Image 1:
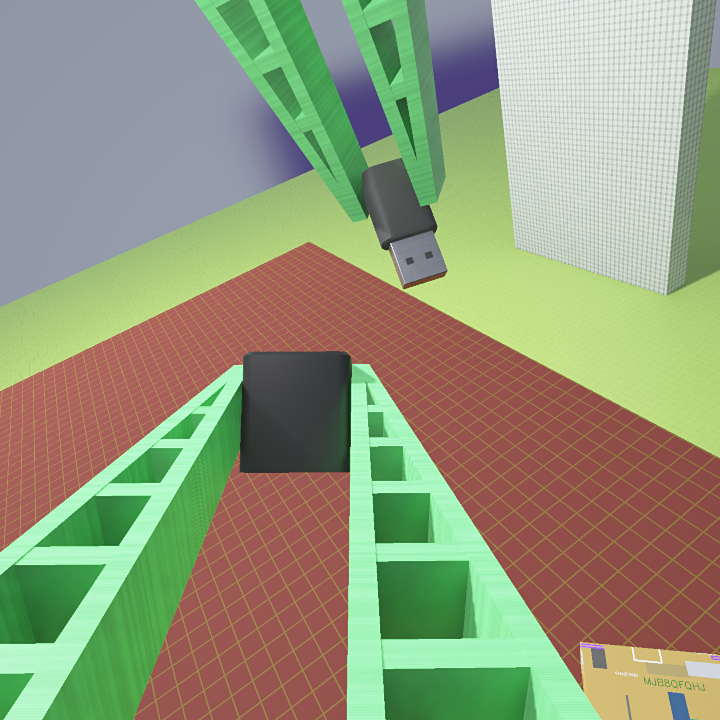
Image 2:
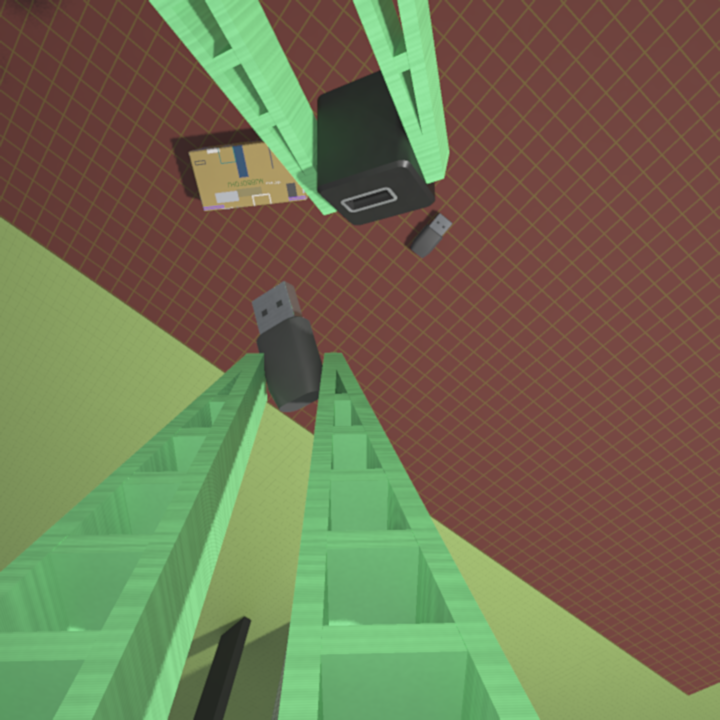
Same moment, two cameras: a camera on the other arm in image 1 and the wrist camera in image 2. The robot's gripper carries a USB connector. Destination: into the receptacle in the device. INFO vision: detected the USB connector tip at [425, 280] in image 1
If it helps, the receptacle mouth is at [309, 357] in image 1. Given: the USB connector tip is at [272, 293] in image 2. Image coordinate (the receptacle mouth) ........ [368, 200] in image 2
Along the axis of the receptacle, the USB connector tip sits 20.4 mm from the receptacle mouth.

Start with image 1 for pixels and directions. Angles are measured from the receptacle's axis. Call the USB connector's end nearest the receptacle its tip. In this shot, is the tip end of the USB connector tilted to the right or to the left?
It's tilted to the right.

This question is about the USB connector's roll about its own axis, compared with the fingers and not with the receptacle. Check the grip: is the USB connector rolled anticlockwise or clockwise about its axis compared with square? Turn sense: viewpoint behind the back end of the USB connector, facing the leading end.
Anticlockwise

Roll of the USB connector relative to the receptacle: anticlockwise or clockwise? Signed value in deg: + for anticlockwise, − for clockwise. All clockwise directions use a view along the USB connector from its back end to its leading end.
2.1

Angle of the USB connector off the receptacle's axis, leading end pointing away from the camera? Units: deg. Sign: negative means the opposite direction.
0.6

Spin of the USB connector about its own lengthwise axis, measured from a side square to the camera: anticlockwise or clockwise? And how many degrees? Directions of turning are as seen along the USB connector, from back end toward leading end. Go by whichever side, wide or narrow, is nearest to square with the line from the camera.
Anticlockwise, 14.6°

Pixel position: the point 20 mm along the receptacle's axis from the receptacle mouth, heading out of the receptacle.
[310, 283]

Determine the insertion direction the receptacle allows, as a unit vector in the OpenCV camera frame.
[0.00, 0.99, -0.16]

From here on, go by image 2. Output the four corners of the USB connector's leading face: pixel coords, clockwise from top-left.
[251, 301], [284, 280], [294, 285], [261, 306]

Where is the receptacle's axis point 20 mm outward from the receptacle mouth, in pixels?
[370, 270]

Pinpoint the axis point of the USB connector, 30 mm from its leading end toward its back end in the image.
[299, 390]

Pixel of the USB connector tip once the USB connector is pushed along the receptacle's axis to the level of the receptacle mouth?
[274, 227]

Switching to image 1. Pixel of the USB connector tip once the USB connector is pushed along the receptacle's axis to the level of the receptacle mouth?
[427, 357]

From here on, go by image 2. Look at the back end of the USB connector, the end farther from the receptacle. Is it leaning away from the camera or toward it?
Toward it
